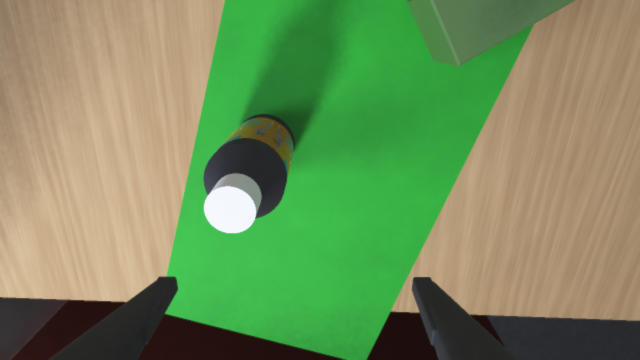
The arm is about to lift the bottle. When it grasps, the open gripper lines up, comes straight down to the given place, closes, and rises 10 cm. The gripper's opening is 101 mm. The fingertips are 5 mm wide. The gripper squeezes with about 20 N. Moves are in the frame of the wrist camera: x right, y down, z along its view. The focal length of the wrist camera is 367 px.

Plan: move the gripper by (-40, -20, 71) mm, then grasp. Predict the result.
A finger catches its edge, and pushes it aside.
